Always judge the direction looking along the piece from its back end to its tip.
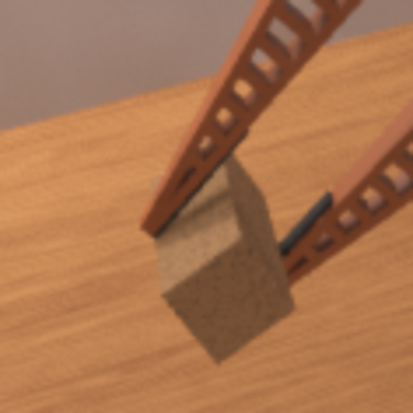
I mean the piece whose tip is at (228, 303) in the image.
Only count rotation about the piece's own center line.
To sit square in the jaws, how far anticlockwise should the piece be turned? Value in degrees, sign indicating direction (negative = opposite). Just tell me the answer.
-13
